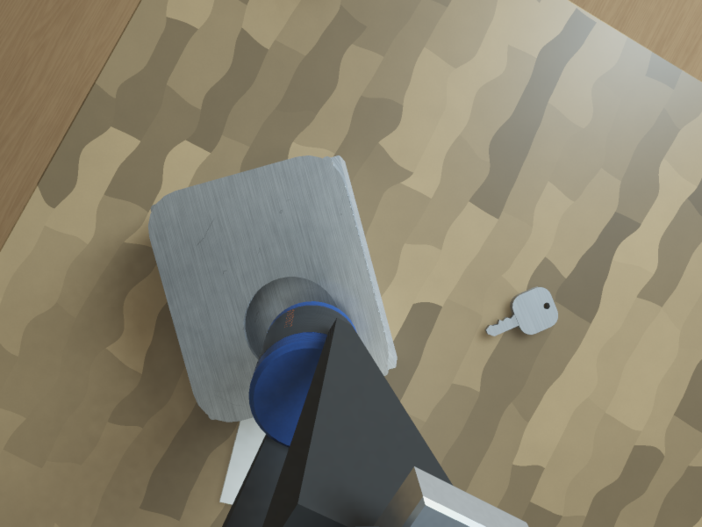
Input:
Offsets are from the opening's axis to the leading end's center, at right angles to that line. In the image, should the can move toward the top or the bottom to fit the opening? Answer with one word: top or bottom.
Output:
top
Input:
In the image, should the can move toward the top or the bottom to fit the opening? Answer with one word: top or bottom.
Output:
top
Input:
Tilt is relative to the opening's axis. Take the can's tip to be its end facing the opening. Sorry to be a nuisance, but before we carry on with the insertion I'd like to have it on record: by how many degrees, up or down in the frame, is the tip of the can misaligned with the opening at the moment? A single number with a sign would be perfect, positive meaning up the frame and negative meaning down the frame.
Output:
+10°
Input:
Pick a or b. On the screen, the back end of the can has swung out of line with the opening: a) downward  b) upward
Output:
a
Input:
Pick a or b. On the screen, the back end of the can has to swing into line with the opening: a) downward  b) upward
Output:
b
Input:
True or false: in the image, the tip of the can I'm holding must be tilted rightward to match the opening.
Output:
True
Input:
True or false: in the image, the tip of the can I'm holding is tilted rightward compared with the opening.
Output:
False
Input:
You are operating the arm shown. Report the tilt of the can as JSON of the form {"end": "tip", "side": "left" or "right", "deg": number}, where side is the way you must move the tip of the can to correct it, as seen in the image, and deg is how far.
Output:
{"end": "tip", "side": "right", "deg": 5}
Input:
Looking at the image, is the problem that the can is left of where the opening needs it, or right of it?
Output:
It's right of it.
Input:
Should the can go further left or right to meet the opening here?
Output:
left
